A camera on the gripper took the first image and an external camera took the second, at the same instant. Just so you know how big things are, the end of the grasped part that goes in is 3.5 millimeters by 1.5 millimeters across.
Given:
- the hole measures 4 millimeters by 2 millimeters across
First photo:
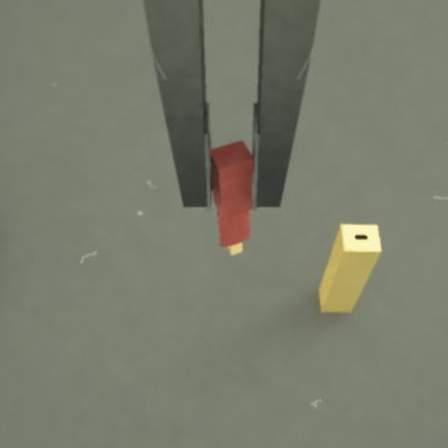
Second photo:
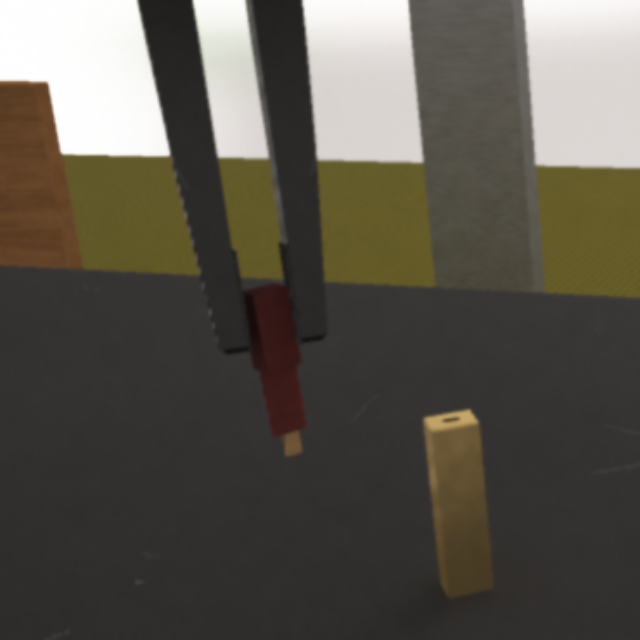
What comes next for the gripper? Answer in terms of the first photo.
Tilt the grasped part's top 3.1 degrees right and 4.0 degrees closer to the camera, pivoting on its leading end. Twist it 22.1 degrees clockwise, as seen from its top. Move the grasped part 32 mm right and 14 mm farther from the camera. Then slide it straight in.
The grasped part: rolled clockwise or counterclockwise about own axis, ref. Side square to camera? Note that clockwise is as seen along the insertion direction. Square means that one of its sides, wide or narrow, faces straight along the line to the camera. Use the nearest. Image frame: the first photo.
Counterclockwise
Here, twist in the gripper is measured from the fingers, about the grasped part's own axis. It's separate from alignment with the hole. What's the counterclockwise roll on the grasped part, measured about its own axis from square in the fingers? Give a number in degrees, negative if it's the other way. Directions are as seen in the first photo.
22.0
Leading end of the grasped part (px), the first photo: (235, 251)
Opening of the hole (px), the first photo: (361, 237)
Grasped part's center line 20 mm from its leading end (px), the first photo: (233, 201)
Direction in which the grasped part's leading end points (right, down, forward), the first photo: [0.04, 0.50, 0.87]
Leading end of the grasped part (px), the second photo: (294, 453)
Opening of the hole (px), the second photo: (451, 419)
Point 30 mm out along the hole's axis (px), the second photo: (438, 288)
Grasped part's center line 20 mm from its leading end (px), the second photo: (276, 360)
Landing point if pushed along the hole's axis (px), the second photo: (294, 457)
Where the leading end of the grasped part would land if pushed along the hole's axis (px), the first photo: (235, 253)
